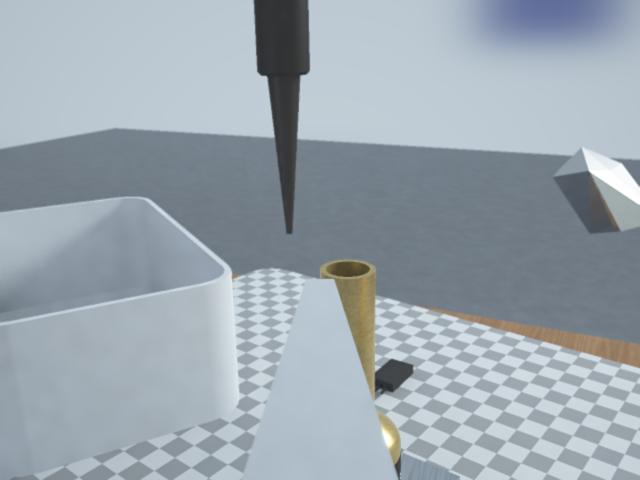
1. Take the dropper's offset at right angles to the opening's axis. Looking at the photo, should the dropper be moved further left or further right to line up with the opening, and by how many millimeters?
Further right, 17.3 mm
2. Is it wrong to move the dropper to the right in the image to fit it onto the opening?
No
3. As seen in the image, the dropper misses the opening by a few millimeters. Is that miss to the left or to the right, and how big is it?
To the left, 17.3 mm
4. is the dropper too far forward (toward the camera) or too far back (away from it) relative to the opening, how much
too far back, 7.3 mm
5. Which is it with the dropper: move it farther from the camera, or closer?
Move it closer to the camera, 7.3 mm.
